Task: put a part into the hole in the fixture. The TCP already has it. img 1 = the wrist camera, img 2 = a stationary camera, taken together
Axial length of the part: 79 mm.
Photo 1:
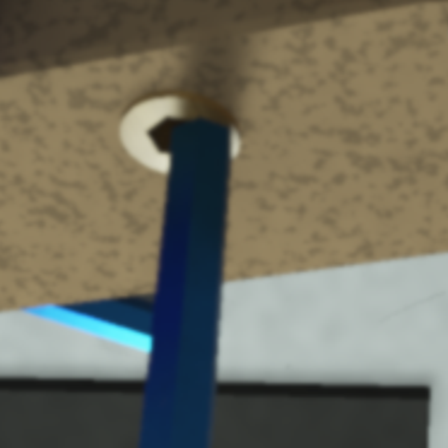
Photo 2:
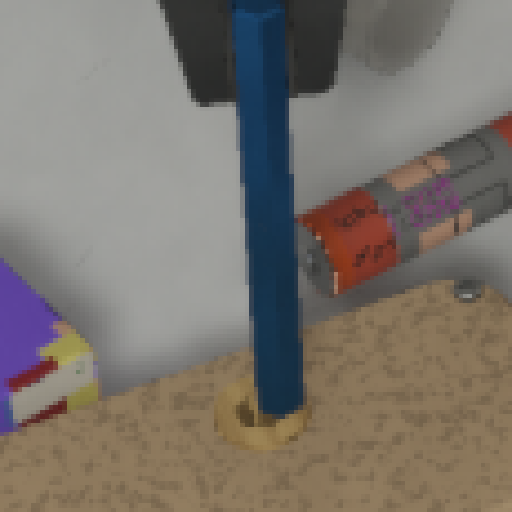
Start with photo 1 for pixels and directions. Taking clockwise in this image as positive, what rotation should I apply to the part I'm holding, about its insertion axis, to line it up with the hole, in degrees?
-15.9°
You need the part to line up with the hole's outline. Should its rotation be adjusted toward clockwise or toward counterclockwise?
It should be adjusted toward counterclockwise.
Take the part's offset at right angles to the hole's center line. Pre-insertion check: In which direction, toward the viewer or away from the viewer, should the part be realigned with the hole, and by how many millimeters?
Away from the viewer, 1 mm
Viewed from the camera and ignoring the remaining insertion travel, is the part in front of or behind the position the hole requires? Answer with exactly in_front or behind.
in_front
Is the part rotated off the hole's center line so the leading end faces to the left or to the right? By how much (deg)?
Left, 2.0 degrees
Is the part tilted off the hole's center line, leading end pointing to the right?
No
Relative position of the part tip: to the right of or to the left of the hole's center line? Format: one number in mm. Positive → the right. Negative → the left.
+3
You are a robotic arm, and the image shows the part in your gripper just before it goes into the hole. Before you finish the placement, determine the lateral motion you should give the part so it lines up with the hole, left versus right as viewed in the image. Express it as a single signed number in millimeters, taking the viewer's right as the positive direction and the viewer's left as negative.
-3 mm
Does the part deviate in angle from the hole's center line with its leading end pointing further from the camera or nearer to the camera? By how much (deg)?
Further, 0.9 degrees
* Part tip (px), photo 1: (203, 135)
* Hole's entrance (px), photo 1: (179, 137)
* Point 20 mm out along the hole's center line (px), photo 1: (160, 270)
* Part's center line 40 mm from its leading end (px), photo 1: (178, 422)
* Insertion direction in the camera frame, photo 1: [0.04, -0.80, 0.60]
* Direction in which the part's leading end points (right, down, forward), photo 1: [0.00, -0.79, 0.61]
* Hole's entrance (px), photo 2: (261, 409)
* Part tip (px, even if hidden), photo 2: (280, 401)
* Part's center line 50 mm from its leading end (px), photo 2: (265, 156)
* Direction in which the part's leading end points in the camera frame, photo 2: [-0.01, 0.65, 0.76]
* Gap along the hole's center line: 0 mm
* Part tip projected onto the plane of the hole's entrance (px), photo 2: (280, 402)
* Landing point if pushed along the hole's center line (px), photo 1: (203, 134)
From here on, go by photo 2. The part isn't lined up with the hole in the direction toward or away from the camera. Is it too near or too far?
Too far
